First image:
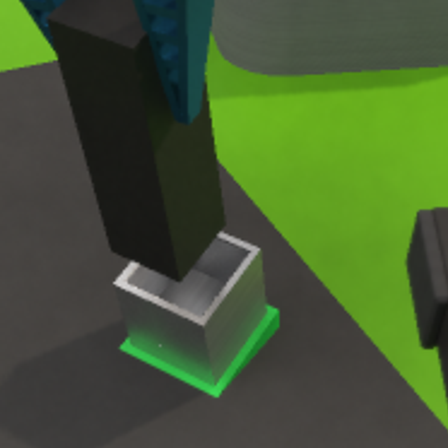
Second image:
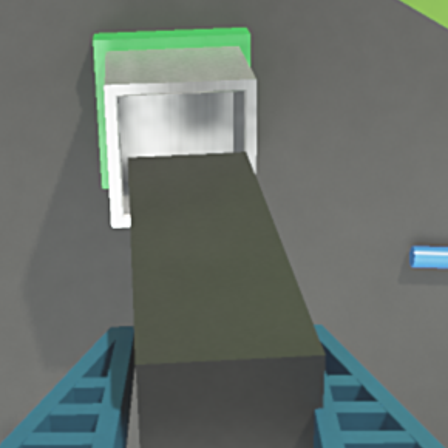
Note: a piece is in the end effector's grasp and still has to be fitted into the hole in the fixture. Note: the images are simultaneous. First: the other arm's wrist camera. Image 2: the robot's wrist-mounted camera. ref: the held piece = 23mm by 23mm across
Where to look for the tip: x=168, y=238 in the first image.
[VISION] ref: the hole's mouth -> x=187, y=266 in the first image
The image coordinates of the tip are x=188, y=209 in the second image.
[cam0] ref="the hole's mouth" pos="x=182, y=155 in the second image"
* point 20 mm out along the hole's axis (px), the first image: x=178, y=221
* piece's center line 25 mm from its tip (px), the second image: x=198, y=261
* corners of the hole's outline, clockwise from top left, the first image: x=175, y=220, x=248, y=251, x=200, y=315, x=125, y=280
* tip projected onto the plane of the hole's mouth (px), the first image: x=177, y=278
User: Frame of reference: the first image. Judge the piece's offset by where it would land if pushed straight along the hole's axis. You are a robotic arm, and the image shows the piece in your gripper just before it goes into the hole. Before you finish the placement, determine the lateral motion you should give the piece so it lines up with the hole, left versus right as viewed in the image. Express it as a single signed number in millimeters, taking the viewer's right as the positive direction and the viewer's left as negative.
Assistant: +3.6 mm
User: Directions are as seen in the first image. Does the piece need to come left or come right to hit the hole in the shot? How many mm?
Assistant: Right, 3.6 mm
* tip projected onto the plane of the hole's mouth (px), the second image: x=182, y=178
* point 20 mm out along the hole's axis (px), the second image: x=188, y=187
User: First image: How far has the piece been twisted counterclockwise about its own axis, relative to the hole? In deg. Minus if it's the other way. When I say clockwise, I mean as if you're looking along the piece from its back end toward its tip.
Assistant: 0
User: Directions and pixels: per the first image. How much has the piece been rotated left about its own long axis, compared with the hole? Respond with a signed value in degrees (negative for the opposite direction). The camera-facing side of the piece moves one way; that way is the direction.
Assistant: 0
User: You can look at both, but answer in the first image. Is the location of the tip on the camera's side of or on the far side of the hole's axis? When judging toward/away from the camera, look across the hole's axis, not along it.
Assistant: camera's side
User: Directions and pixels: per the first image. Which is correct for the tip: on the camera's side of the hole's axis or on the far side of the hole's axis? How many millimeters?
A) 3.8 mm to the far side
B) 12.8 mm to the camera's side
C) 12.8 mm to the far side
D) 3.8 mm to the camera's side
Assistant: D
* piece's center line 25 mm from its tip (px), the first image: x=155, y=176
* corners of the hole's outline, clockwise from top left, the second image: x=117, y=97, x=244, y=91, x=244, y=210, x=123, y=215
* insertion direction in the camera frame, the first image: [0.10, 0.63, 0.77]
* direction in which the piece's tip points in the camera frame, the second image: [-0.05, -0.41, 0.91]
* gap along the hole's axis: 18.5 mm
